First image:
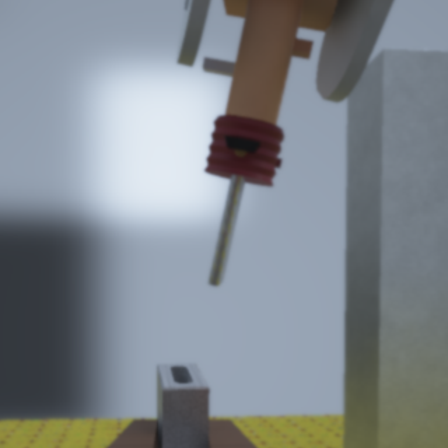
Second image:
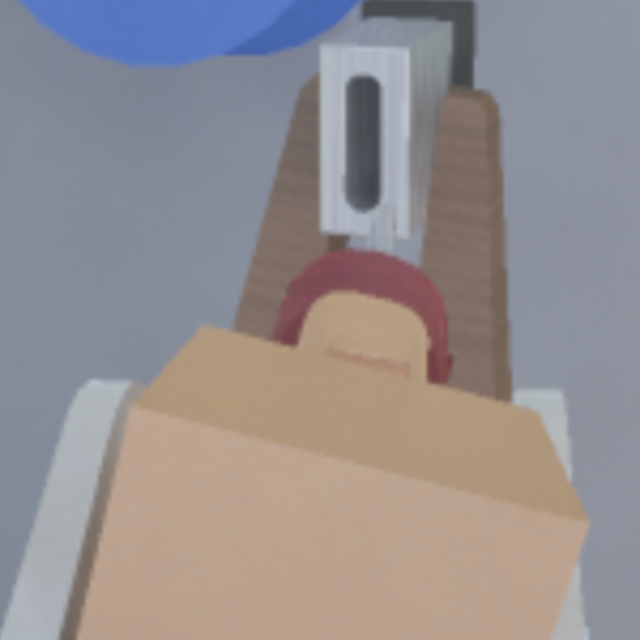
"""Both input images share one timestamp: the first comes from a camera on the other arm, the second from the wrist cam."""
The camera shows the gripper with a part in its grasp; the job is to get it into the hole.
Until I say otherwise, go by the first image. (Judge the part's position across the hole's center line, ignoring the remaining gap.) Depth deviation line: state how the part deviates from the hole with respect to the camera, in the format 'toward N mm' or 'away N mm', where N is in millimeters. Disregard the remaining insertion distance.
toward 6 mm
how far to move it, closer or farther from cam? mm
farther, 6 mm
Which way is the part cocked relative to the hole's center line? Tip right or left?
left
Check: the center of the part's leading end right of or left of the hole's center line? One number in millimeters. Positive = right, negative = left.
+7
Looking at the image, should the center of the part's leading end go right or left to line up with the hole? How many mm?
left, 7 mm
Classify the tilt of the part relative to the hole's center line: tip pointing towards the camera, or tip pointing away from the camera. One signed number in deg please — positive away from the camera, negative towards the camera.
0
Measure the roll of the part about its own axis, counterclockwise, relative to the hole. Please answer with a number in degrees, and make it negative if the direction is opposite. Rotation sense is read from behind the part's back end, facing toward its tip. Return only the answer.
-14
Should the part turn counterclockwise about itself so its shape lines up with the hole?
yes
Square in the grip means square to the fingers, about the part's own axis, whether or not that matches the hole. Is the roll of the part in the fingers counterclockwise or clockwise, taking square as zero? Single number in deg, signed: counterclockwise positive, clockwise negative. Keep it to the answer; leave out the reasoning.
-14
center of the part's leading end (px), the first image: (215, 283)
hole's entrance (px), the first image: (181, 374)
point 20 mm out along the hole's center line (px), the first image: (181, 277)
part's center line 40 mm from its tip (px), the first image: (264, 62)
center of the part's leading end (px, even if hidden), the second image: (371, 266)
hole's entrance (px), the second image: (363, 143)
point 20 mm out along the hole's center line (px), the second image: (305, 190)
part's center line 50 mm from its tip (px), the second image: (326, 531)
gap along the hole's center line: 20 mm
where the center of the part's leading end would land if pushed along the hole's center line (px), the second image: (419, 212)
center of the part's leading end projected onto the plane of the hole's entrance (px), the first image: (214, 382)
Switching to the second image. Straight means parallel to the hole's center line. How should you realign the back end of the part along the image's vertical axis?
Tilt it up
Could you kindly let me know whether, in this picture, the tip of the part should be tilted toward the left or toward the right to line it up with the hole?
The tip should be tilted toward the right.
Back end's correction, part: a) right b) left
b
